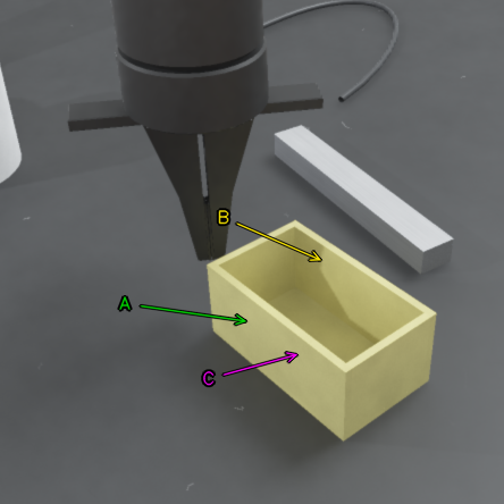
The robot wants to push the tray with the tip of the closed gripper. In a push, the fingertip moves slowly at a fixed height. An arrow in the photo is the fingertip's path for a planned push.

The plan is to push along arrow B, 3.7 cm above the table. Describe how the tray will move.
It slides, and turns clockwise by about 20° (seen from above).
